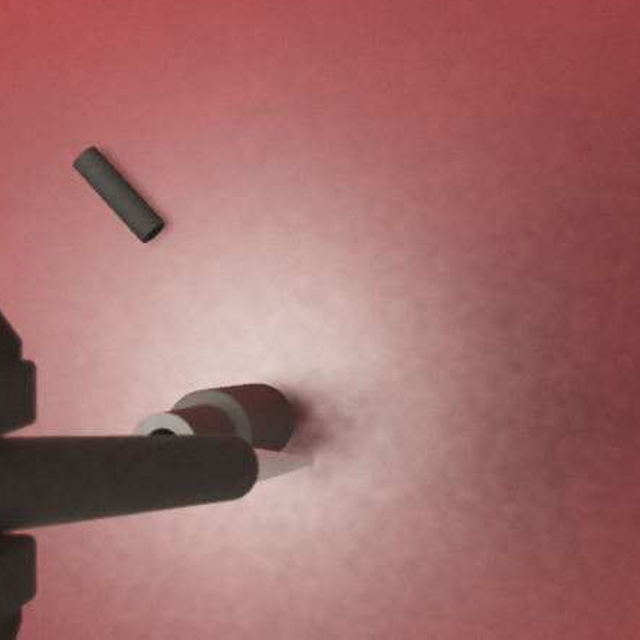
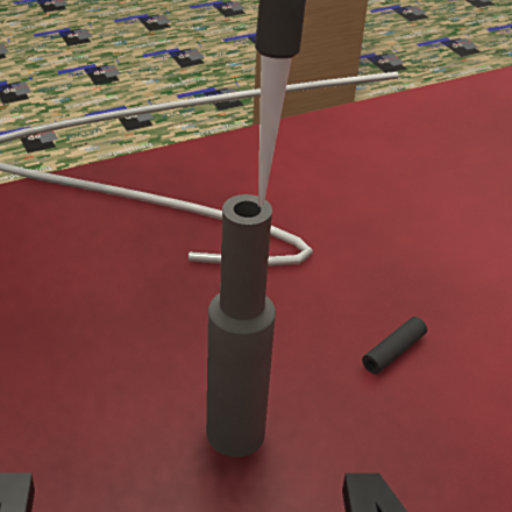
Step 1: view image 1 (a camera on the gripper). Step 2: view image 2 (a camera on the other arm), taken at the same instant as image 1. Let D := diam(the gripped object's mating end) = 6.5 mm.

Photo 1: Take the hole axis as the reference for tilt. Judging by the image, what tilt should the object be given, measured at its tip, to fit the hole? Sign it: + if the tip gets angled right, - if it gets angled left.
-11°
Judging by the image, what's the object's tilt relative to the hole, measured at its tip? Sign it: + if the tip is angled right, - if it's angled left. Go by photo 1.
11°
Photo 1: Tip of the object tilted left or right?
Right
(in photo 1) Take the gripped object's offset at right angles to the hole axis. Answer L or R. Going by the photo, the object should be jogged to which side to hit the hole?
L
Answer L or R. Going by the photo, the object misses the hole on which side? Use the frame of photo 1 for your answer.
R
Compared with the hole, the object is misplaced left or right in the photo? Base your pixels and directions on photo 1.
Right
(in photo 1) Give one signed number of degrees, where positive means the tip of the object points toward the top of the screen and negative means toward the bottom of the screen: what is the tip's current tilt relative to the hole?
-3
